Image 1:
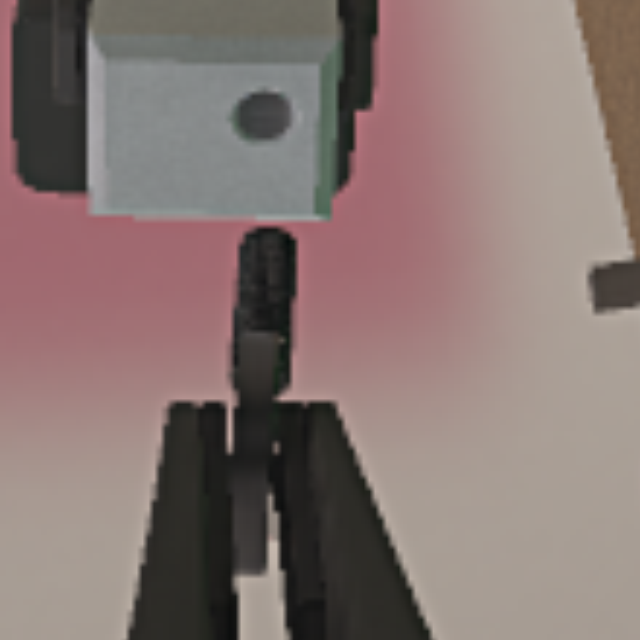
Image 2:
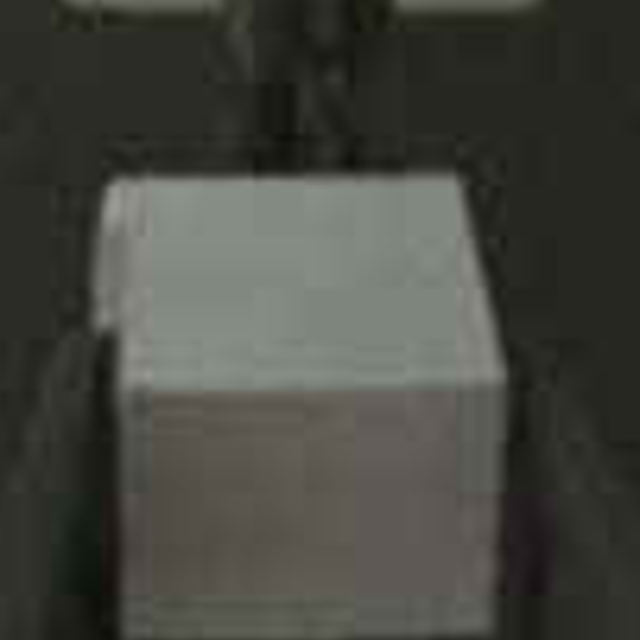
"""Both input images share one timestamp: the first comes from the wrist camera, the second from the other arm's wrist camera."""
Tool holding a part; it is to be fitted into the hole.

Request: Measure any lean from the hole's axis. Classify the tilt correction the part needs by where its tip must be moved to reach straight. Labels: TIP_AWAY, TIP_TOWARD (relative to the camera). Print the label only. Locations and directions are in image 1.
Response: TIP_AWAY
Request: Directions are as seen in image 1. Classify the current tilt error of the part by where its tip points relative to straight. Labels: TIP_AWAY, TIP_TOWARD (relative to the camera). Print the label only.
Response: TIP_TOWARD
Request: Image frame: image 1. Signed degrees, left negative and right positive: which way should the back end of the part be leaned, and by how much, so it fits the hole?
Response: +3°
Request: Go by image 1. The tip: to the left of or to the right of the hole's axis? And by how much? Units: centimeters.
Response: 0.0 cm
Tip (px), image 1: (268, 243)
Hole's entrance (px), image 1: (265, 118)
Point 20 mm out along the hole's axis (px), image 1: (266, 236)
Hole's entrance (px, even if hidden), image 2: (357, 313)
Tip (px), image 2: (343, 189)
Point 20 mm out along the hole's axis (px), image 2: (342, 194)
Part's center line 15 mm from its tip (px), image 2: (326, 83)
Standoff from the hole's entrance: 2.1 cm
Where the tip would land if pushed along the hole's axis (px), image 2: (359, 314)
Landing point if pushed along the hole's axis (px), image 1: (266, 118)
